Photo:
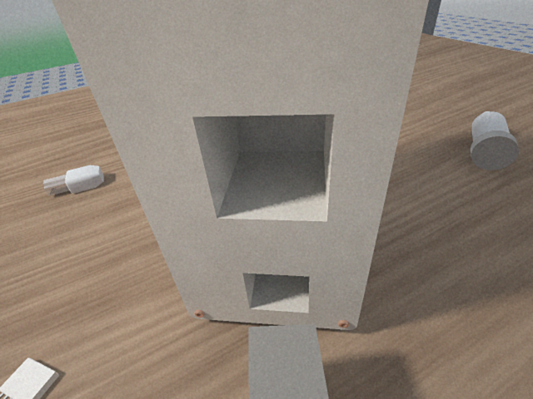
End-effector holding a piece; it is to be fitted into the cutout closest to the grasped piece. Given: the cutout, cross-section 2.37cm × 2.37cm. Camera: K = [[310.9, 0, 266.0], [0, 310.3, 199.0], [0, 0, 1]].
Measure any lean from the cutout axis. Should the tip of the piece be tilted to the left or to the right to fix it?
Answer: The tip should be tilted to the right.
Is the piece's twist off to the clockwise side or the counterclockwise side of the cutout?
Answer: clockwise
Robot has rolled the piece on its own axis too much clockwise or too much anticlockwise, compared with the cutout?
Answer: clockwise
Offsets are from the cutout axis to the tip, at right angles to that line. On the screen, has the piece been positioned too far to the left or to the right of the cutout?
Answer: It has been positioned too far to the right.
